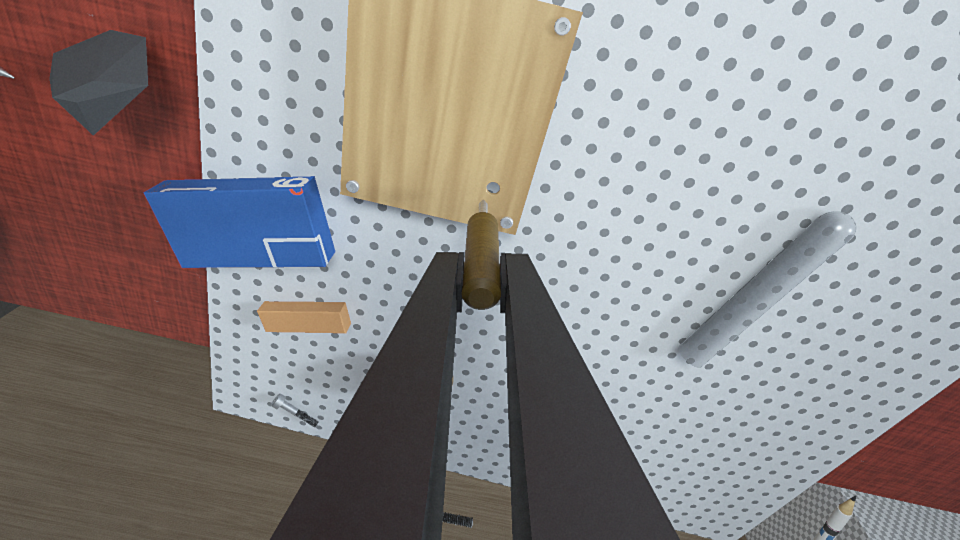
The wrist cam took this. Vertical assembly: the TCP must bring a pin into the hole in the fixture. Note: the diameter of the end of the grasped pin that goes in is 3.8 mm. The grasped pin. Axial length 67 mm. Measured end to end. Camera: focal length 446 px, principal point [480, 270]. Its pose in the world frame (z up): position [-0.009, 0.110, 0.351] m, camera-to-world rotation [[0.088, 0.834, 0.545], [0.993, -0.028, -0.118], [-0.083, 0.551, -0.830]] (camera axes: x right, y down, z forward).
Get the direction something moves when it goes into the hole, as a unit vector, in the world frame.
[0.00, 0.00, -1.00]
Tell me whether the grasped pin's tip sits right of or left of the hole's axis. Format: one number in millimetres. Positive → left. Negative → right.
+3.2
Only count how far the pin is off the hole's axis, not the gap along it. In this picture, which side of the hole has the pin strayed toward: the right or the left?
It has strayed toward the left.
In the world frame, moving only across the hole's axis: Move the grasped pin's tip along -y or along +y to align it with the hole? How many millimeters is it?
3.3 mm +y
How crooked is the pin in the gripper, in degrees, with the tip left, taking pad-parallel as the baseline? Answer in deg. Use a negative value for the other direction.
0
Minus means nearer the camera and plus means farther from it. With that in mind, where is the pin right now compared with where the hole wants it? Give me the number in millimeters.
+0.8 mm
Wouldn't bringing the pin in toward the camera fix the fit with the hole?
Yes
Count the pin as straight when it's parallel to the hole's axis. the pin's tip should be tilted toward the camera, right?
yes
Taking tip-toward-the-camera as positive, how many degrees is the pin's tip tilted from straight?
-2 degrees
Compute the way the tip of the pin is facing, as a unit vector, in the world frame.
[0.01, -0.07, -1.00]
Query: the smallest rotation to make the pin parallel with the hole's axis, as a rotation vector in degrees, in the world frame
[4, 1, 0]
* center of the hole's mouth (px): [492, 188]
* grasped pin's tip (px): [483, 199]
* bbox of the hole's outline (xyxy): [486, 182, 499, 194]
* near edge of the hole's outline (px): [494, 182]
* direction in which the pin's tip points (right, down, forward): [0.01, -0.54, 0.84]
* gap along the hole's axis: 10.8 mm
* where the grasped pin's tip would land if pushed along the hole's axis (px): [485, 189]
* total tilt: 4°
